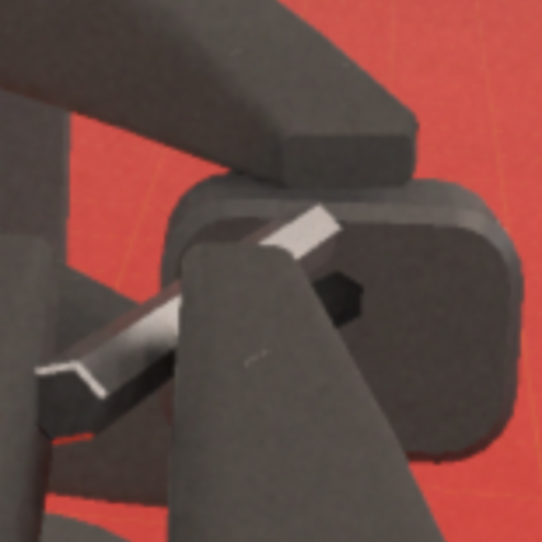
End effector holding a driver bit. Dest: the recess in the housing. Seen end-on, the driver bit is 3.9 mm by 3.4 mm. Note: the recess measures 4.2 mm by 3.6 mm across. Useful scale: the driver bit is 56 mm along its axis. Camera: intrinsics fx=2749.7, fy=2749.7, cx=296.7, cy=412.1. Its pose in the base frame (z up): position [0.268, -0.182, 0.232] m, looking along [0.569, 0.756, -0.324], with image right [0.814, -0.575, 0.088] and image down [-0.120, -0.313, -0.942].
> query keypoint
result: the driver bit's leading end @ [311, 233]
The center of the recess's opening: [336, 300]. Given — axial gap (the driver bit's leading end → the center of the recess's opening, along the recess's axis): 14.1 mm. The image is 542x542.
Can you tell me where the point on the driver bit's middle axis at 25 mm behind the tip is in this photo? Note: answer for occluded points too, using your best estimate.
[223, 294]

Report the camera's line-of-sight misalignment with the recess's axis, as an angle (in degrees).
10 degrees

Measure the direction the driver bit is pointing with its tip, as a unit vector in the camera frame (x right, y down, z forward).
[0.19, -0.19, 0.96]

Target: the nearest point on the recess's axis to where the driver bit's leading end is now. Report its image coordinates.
[344, 338]

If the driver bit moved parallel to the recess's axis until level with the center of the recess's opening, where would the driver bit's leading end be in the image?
[305, 202]

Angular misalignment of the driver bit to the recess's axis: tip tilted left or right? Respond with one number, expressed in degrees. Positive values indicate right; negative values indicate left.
13

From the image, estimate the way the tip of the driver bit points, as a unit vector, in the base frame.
[0.73, 0.68, -0.11]

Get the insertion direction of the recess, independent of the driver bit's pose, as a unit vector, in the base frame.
[0.56, 0.82, -0.12]

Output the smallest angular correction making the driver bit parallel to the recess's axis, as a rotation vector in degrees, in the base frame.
[1, 1, 13]

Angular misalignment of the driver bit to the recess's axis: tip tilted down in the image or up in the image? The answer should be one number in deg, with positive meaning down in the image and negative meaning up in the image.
1

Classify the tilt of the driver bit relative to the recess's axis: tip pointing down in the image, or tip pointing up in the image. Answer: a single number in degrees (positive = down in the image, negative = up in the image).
1

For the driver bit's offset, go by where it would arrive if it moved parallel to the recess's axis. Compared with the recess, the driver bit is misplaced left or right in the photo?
Left

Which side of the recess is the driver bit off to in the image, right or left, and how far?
Left, 2.1 mm

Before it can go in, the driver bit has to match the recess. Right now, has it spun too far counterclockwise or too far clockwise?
clockwise

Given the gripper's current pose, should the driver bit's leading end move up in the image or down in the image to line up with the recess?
Down
